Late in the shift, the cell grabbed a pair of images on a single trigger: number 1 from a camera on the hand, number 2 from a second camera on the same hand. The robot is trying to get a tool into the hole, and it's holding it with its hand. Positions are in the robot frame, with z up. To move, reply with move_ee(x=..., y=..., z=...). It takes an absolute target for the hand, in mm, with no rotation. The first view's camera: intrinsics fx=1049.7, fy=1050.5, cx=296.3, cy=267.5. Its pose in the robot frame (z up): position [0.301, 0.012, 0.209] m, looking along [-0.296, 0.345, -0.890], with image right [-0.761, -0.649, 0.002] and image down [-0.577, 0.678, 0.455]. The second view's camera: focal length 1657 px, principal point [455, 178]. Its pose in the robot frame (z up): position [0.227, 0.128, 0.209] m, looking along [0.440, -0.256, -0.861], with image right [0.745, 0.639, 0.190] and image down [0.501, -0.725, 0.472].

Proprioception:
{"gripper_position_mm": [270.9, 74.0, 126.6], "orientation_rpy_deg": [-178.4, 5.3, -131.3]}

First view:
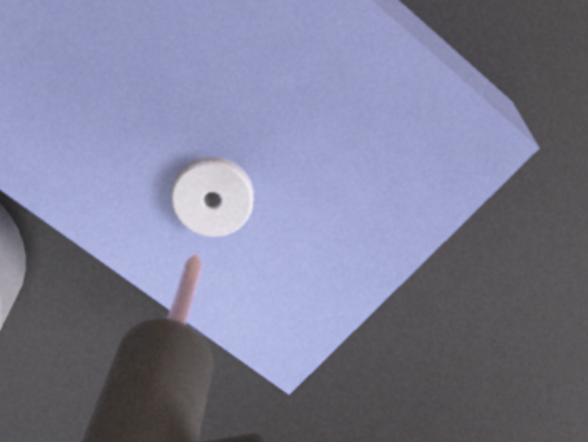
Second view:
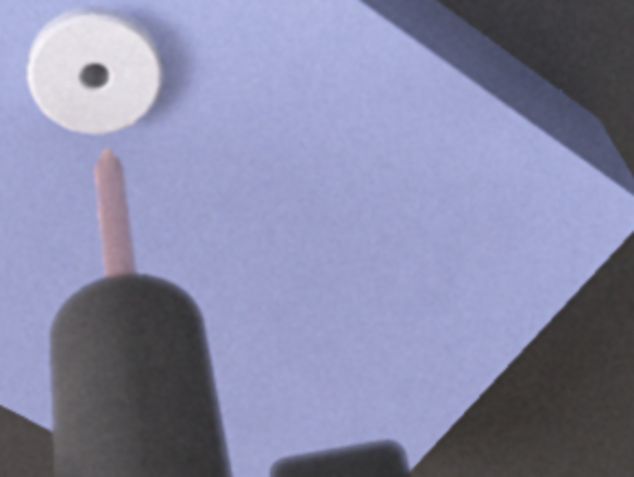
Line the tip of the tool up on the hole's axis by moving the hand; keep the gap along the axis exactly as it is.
move_ee(x=270.7, y=72.7, z=126.6)
